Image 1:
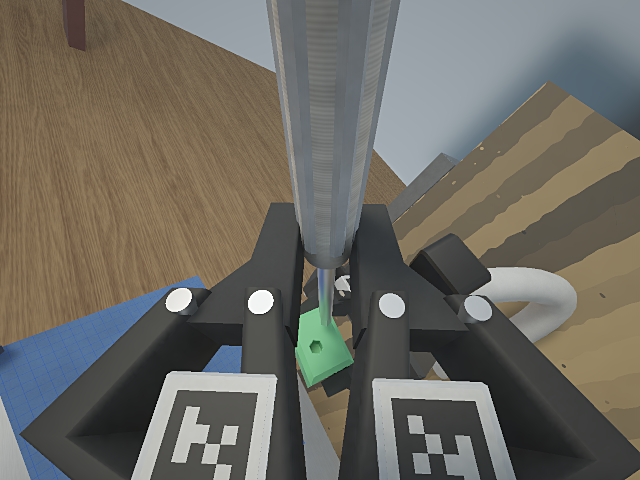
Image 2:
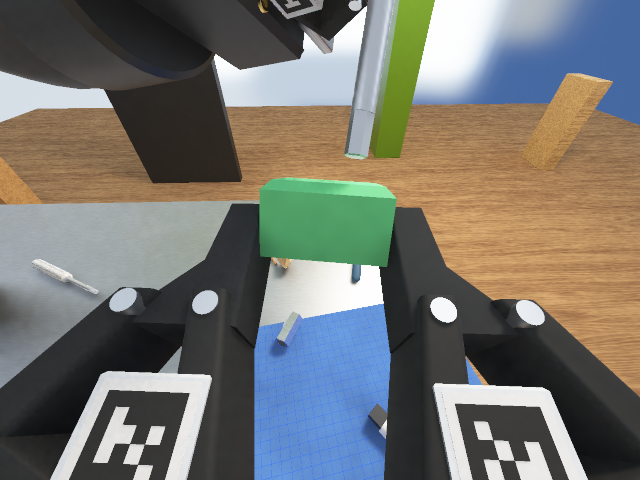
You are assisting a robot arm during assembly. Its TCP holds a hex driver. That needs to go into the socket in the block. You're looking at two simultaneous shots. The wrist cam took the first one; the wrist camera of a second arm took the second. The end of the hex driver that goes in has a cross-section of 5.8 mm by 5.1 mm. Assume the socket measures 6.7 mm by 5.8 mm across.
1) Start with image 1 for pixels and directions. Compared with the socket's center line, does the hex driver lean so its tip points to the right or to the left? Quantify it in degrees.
8 deg right
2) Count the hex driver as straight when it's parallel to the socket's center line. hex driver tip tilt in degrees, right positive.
8
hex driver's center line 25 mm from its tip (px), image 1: (325, 302)
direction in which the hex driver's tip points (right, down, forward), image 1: [0.01, 0.57, 0.82]
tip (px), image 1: (325, 321)
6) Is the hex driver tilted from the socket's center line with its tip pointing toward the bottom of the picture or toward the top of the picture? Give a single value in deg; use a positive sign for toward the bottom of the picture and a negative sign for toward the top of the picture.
1
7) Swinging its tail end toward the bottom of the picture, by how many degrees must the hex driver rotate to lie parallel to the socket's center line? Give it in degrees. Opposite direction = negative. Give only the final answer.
1
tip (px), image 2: (355, 157)
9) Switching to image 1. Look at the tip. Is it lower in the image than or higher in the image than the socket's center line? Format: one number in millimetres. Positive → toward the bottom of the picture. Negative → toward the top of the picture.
-10.9
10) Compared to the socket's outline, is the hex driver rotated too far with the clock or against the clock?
with
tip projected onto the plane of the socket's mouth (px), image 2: (352, 183)
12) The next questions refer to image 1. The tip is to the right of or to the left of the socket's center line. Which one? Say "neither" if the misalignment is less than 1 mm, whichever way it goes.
right
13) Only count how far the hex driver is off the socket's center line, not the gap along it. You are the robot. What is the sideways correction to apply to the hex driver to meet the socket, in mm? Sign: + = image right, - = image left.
-3.8 mm
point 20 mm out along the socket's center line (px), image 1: (321, 337)
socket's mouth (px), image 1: (316, 346)
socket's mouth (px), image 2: (322, 180)
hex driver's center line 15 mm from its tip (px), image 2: (366, 91)
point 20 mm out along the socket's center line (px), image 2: (327, 102)
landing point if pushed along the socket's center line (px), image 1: (323, 324)
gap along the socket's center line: 6.4 mm
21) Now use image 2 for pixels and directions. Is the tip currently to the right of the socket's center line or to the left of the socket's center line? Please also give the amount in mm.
8.1 mm right
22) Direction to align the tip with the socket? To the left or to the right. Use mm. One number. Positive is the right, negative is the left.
-8.1
